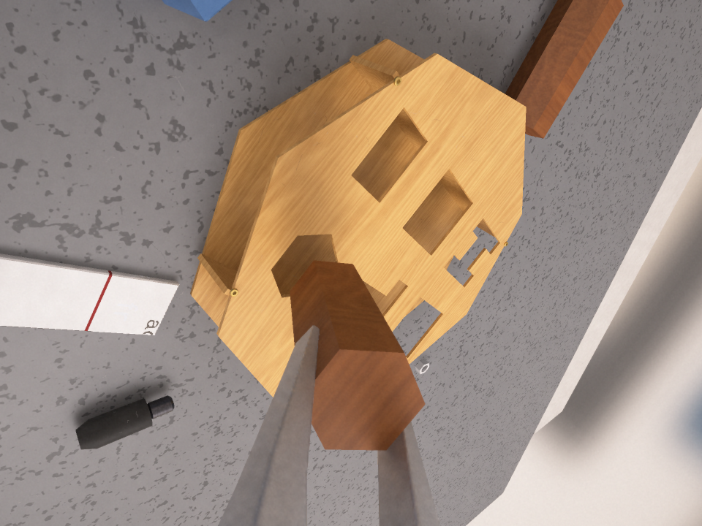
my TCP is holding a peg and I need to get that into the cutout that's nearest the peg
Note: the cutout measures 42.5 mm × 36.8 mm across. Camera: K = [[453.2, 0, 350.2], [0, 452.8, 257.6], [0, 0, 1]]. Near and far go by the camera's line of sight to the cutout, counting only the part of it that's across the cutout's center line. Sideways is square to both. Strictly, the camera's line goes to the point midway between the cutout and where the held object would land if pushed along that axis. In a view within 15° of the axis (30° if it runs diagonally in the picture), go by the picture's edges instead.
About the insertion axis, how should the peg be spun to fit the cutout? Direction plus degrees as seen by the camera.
CW 3°

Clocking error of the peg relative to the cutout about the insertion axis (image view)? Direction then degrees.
CCW 3 deg

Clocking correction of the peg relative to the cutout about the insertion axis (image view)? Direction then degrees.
CW 3 deg

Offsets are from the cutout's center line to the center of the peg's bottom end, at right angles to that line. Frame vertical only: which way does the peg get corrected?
Toward the top

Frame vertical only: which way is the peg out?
Toward the bottom

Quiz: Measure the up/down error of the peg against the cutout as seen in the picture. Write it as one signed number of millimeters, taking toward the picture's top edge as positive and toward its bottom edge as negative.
-2.4 mm

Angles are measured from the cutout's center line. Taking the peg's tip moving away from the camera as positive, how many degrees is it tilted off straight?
33°

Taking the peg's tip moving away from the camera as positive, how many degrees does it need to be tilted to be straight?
-33°

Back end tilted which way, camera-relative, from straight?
Toward the camera.

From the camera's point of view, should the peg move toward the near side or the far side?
Toward the near side.

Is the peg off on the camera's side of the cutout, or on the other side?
the other side
